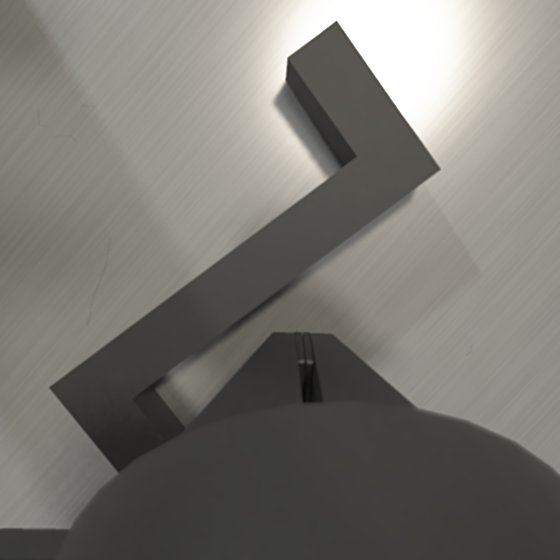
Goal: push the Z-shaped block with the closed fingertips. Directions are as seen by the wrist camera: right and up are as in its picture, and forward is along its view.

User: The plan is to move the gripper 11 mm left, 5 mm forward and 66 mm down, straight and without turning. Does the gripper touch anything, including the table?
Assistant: No

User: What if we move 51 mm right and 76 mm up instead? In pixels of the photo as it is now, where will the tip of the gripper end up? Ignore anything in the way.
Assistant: (467, 107)
